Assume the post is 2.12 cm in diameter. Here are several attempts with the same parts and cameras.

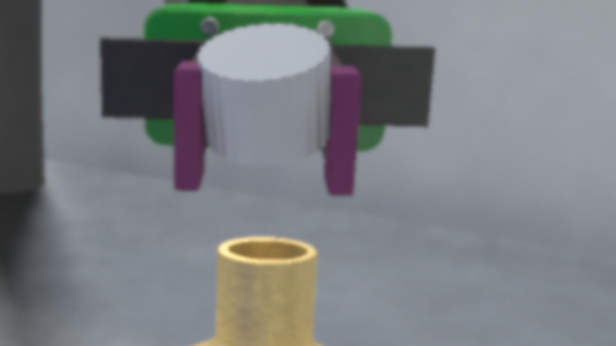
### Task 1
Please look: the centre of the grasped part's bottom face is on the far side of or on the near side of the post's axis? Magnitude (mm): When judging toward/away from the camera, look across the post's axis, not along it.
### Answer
10.0 mm to the far side
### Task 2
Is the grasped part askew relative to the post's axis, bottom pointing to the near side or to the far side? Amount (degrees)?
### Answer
20 degrees to the far side
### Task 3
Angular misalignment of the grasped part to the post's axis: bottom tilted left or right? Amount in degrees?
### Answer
5 degrees right
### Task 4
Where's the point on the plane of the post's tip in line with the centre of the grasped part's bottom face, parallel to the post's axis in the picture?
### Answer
(264, 238)

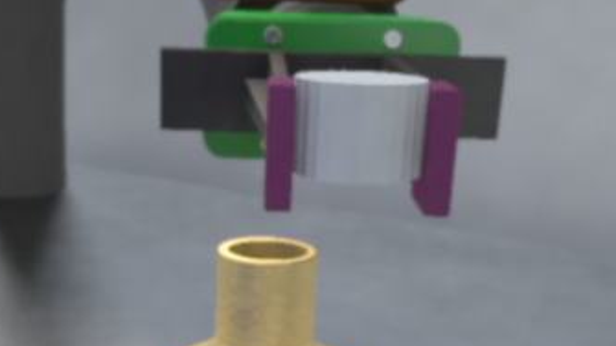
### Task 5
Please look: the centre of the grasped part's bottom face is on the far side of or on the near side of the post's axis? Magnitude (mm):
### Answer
0.1 mm to the near side
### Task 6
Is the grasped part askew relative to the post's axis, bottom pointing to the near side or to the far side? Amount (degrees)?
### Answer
0 degrees
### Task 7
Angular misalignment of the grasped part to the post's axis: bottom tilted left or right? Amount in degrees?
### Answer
0 degrees
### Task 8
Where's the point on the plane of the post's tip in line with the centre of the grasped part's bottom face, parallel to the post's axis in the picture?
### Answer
(349, 253)

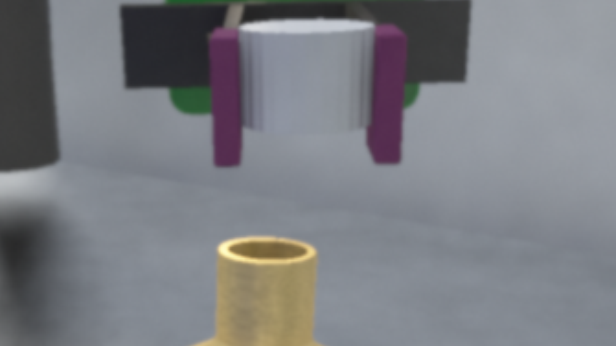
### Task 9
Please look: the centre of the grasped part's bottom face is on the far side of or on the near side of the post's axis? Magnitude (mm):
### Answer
0.4 mm to the far side
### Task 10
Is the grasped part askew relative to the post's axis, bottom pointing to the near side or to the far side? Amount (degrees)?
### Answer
3 degrees to the far side
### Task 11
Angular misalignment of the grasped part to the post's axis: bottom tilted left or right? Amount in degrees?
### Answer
3 degrees right
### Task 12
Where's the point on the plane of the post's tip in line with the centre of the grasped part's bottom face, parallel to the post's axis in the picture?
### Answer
(299, 250)

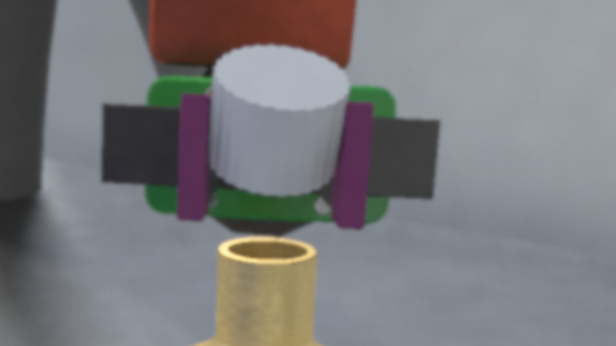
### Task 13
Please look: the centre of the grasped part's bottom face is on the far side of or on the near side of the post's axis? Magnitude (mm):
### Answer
0.0 mm
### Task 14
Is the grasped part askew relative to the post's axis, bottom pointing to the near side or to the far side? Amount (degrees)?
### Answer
21 degrees to the far side
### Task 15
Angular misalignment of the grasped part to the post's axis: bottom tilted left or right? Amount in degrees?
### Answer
5 degrees left
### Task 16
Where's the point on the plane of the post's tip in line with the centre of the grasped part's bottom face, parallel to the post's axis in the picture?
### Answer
(267, 249)

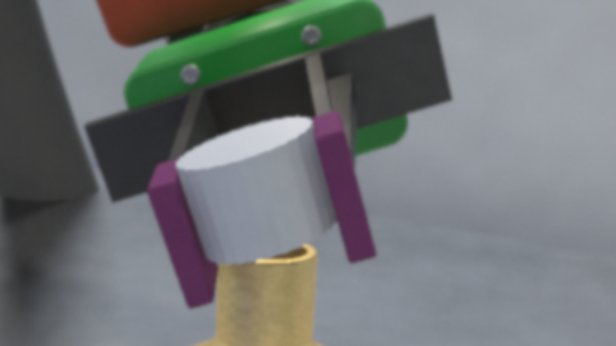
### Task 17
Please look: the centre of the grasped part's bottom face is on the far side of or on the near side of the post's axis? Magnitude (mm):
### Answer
18.4 mm to the near side
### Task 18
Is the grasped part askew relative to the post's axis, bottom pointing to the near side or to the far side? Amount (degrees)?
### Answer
4 degrees to the far side
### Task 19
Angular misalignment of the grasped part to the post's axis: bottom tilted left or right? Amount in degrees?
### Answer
19 degrees right
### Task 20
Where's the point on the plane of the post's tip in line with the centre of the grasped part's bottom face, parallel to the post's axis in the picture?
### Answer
(270, 273)

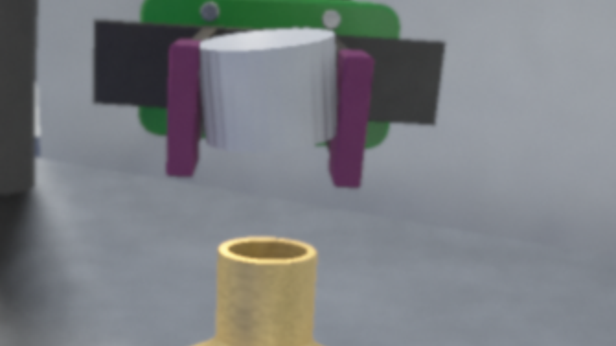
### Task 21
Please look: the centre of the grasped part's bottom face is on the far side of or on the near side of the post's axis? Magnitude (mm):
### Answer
4.2 mm to the near side
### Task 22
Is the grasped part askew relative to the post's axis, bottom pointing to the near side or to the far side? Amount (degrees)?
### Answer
4 degrees to the far side
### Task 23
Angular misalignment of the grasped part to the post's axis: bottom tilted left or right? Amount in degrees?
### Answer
6 degrees right
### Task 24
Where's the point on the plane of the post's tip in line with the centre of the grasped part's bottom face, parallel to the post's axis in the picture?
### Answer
(267, 255)

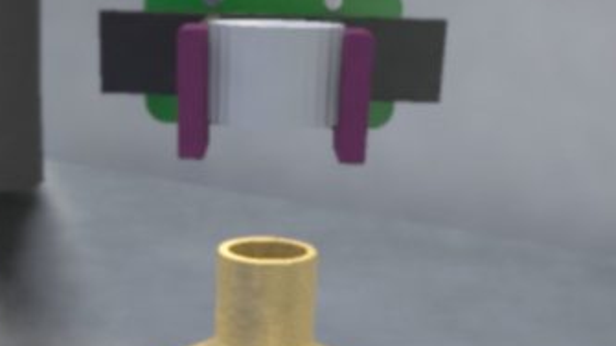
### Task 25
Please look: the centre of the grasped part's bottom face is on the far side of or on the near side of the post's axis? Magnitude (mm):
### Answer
0.0 mm
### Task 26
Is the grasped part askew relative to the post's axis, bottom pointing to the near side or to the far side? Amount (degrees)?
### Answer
0 degrees
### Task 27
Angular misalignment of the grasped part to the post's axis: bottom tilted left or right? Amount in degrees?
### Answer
0 degrees
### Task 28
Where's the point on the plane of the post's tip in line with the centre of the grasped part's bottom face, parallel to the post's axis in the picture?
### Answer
(267, 249)

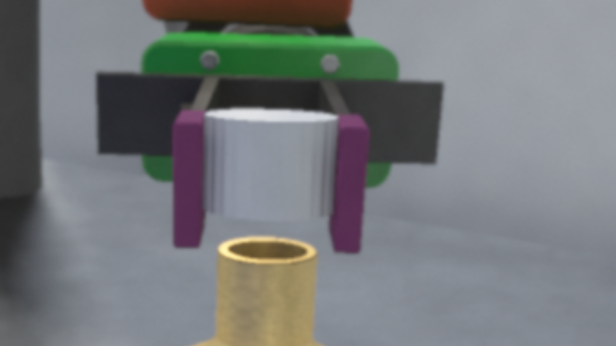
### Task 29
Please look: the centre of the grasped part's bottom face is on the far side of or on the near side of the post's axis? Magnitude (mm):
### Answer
6.4 mm to the near side
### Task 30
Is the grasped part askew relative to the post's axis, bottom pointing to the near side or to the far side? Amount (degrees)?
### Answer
3 degrees to the near side
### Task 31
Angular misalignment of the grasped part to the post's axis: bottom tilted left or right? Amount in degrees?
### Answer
0 degrees
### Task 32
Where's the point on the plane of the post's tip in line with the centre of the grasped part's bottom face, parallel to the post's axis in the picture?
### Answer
(266, 257)
